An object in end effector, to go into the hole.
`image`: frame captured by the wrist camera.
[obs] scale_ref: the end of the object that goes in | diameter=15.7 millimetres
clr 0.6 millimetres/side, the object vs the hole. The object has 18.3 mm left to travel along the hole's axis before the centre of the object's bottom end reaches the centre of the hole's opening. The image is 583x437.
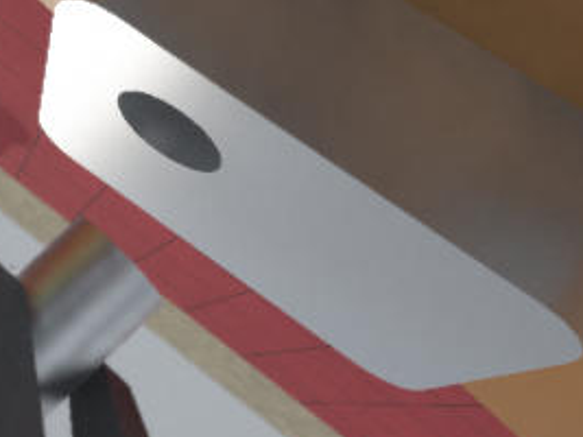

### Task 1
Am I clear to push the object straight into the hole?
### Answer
No. Swing the object's rear end 10° right and 8° to the near side, pivoting on its tip. Shift the object 5 mm left and 1 mm to the near side. Then push it straight in.
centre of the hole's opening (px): [168, 132]
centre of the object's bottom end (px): [120, 259]
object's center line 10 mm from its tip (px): [65, 311]
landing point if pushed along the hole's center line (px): [197, 155]
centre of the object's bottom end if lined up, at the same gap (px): [90, 234]
